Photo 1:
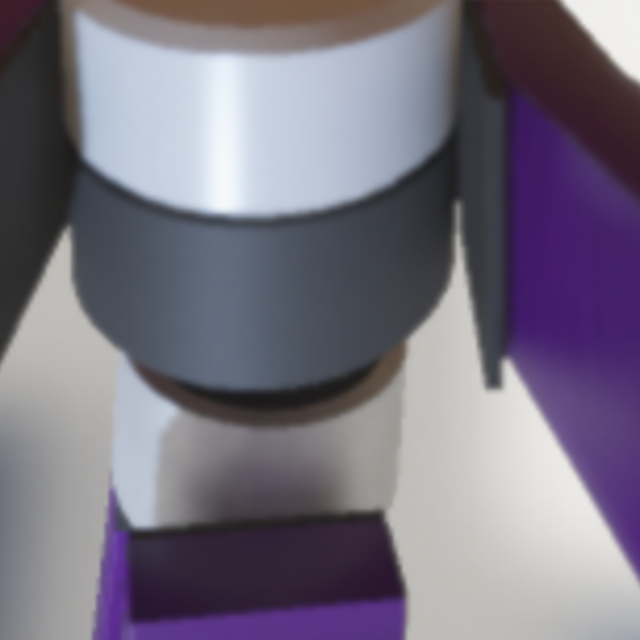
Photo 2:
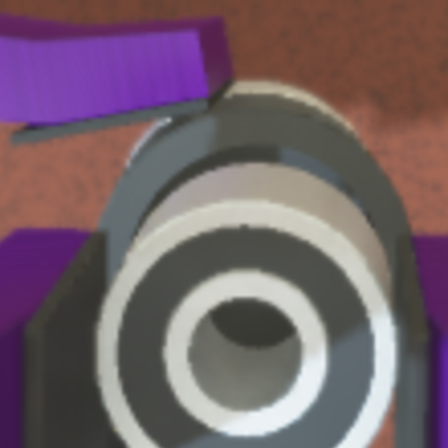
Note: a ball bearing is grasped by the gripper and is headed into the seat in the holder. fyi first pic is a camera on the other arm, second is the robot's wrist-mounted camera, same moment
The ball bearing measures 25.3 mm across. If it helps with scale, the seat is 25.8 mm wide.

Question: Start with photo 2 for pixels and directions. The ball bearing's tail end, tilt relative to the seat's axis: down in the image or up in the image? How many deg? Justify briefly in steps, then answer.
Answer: Leading end at (257, 298)
10 mm back along its center line: (248, 342)
If it were straight, that would be at (260, 332)
The difference has a component of 10.1 px down in the image
At about 12.14 px/mm, that's 10.1 / 12.14 = 0.8 mm
Its tail end leans asin(0.8 / 10) = 5° that way, so its leading end points up in the image
=> down, 5°
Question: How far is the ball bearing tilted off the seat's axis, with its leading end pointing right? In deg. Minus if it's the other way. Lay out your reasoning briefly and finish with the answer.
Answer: Leading end at (257, 298)
10 mm back along its center line: (248, 342)
If it were straight, that would be at (260, 332)
The difference has a component of 12.2 px left
At about 11.82 px/mm, that's 12.2 / 11.82 = 1.0 mm
Its tail end leans asin(1.0 / 10) = 6° that way, so its leading end points right
=> 6
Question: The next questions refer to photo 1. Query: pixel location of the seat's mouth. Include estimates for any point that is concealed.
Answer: (265, 242)
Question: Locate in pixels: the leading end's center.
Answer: (265, 325)
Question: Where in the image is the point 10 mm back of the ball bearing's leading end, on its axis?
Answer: (258, 434)
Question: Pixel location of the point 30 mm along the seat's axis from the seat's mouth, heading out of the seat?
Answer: (267, 539)
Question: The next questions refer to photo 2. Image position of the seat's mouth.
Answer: (255, 274)
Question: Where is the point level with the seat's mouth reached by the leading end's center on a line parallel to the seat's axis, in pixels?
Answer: (255, 274)
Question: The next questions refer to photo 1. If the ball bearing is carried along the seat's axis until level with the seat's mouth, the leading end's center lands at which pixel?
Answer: (265, 242)
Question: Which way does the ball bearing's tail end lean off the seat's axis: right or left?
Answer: left
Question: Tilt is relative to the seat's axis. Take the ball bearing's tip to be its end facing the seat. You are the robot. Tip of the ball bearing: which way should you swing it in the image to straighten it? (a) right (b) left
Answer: b
